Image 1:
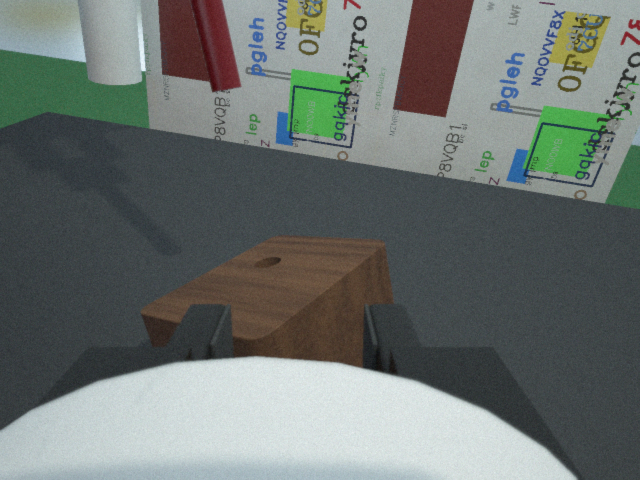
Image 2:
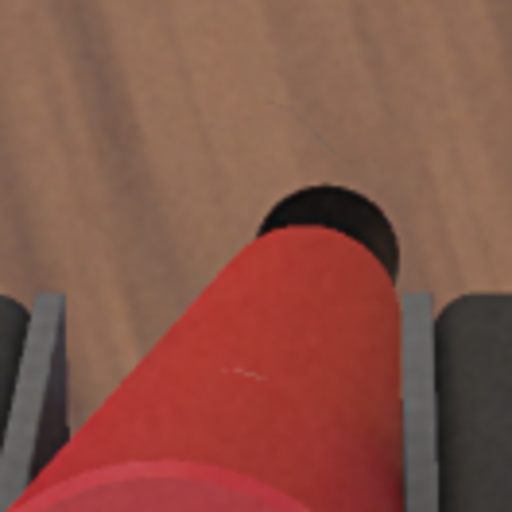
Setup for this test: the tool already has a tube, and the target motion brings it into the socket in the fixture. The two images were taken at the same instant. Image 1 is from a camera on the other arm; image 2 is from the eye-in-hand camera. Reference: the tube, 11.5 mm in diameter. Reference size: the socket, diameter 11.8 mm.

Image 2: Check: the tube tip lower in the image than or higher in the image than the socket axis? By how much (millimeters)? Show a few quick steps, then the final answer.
Tip at (304, 323), socket at (325, 259)
Gap along the axis ≈ 72.0 mm
Pushed straight in, it lands at (325, 259)
Its miss has a component of 0.3 px down in the image
Scale that way ≈ 12.71 px/mm
Offset = 0.3 / 12.71 = 0.0 mm
Answer: 0.0 mm
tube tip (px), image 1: (227, 89)
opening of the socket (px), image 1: (267, 262)
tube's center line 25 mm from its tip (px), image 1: (210, 19)
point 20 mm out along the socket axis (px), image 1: (257, 218)
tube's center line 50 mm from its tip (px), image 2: (276, 397)
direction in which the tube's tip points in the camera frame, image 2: [0.00, 0.09, 1.00]
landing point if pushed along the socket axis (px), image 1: (267, 262)
